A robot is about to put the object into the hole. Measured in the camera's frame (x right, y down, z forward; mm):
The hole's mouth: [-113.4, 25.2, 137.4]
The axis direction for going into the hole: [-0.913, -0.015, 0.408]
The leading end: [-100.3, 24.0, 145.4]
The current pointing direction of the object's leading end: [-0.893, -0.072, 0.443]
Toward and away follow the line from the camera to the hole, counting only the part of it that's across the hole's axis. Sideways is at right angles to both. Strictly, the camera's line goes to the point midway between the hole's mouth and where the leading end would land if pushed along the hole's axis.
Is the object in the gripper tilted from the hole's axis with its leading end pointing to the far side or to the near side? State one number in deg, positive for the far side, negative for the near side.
1
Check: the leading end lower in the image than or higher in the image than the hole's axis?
Higher
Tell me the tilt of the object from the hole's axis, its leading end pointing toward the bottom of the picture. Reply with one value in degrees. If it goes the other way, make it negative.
-4
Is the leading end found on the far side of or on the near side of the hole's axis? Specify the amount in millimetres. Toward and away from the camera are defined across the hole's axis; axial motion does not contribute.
11.8 mm to the far side
